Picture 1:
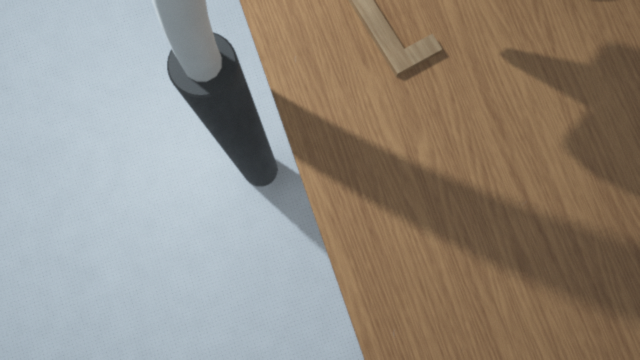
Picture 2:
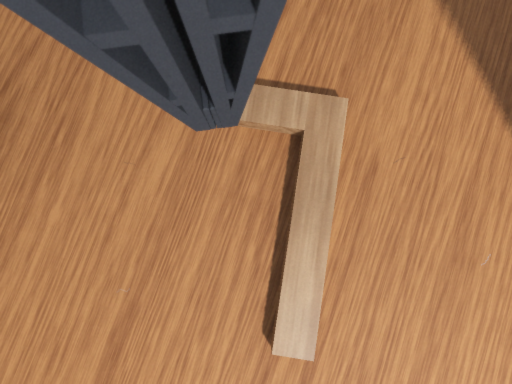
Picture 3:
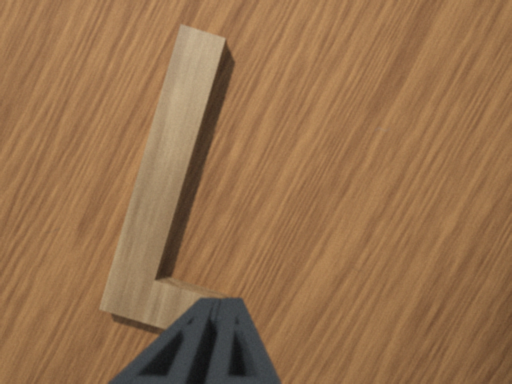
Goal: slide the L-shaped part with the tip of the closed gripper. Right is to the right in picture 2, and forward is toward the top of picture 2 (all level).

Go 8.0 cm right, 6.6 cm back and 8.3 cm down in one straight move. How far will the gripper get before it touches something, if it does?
All the way
